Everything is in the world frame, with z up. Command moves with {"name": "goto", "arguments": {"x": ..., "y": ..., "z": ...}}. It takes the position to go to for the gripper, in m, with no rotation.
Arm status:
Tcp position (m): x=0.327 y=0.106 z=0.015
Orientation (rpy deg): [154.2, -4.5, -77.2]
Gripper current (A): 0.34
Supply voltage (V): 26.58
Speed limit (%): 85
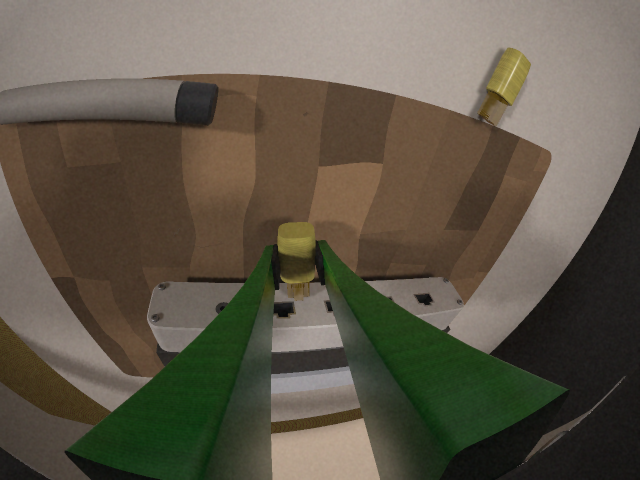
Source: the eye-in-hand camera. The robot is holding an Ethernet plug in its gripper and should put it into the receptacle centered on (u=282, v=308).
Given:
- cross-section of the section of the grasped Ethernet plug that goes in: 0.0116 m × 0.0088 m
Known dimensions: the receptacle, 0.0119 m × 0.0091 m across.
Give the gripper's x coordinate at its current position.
0.327
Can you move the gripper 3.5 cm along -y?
{"name": "goto", "arguments": {"x": 0.327, "y": 0.071, "z": 0.015}}
